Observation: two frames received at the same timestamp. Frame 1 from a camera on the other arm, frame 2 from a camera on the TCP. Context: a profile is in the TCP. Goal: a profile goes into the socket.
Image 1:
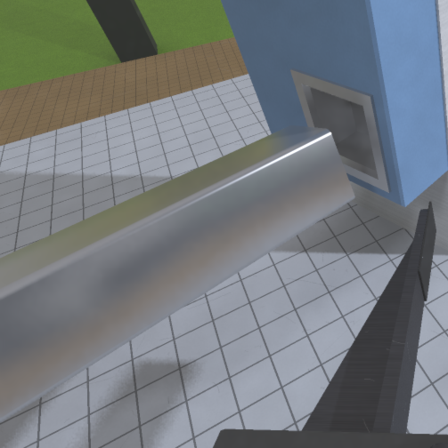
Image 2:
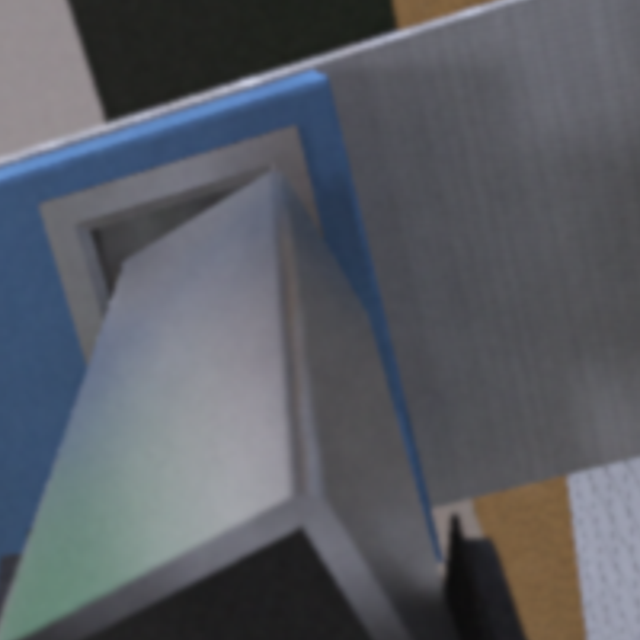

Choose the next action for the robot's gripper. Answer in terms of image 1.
Swing the profile's back end 5° toward the bottom of the picture, pivoting on its tip. Turn it 16° clockwise, as seen from its back end. Shift the profile 5.6 mm toward the top of the picture and 4.7 mm nearer to the camera. Then slide it straight in.

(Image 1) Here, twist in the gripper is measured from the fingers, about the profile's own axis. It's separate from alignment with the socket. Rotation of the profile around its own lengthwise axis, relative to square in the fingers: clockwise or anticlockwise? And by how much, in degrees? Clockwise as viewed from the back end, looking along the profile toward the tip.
anticlockwise, 29°
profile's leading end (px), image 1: [321, 161]
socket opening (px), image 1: [340, 132]
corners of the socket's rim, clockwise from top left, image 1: [306, 89], [360, 108], [374, 174], [324, 151]
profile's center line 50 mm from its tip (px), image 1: [200, 227]
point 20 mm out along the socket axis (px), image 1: [301, 157]
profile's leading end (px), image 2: [244, 294]
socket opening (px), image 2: [199, 292]
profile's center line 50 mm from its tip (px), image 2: [243, 390]
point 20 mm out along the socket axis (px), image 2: [201, 314]
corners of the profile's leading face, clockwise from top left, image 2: [117, 265], [280, 165], [373, 325], [211, 415]
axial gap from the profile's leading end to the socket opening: 12.0 mm
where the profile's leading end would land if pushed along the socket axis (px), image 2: [241, 282]
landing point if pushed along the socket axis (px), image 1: [343, 147]

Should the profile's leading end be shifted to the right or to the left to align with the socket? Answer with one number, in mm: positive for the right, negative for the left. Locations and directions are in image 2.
-7.1

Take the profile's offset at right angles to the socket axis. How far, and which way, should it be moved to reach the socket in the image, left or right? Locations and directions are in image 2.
7.1 mm left

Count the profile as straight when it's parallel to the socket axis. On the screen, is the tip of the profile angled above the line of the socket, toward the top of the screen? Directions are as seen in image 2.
Yes
